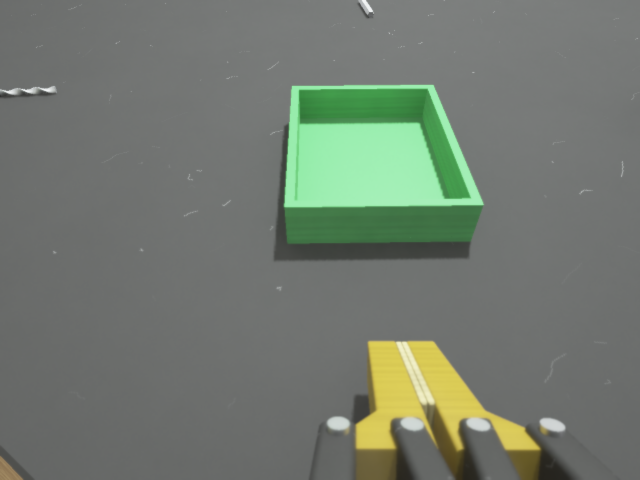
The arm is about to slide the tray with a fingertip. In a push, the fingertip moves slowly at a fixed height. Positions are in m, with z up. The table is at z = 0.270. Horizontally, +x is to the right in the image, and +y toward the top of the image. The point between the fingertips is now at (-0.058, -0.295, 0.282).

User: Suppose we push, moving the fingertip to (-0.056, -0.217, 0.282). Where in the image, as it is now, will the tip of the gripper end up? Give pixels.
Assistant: (381, 201)

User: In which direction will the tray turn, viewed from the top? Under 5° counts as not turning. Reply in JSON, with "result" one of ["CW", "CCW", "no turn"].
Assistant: {"result": "no turn"}

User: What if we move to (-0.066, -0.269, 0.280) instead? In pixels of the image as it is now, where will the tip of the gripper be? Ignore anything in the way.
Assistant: (369, 298)
